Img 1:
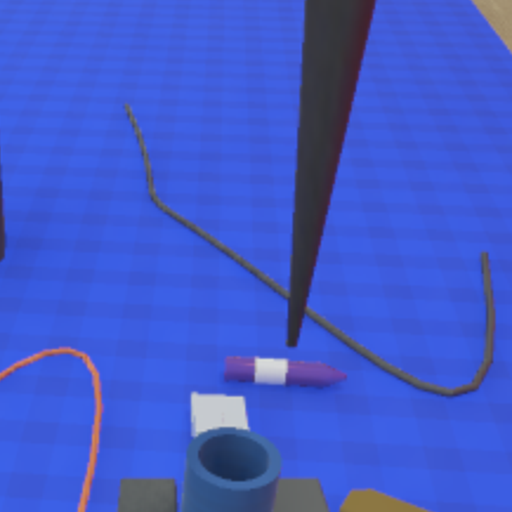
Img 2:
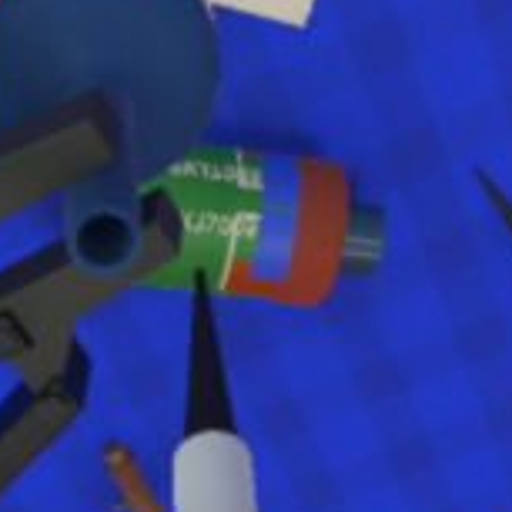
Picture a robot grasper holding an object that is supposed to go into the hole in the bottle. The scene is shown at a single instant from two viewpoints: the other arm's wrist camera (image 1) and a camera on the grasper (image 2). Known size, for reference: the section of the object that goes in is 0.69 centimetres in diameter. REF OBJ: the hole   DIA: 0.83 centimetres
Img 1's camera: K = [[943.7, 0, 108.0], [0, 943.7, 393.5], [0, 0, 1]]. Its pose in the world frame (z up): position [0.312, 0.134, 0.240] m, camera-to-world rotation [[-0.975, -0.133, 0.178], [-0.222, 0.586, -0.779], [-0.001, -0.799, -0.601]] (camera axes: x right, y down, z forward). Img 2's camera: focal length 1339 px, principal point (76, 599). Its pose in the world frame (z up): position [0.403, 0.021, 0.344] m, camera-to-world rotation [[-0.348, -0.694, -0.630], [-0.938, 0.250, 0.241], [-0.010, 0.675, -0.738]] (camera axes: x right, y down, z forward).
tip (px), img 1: (291, 344)
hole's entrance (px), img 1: (234, 457)
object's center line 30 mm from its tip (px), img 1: (326, 100)
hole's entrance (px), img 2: (104, 240)
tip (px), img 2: (199, 271)
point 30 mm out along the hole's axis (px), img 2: (109, 360)
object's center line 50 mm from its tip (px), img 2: (214, 499)
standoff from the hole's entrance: 8.5 mm
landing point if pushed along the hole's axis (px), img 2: (195, 240)
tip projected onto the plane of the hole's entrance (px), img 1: (281, 401)
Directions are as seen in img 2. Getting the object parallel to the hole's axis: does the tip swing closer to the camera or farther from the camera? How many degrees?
closer, 1.2 degrees
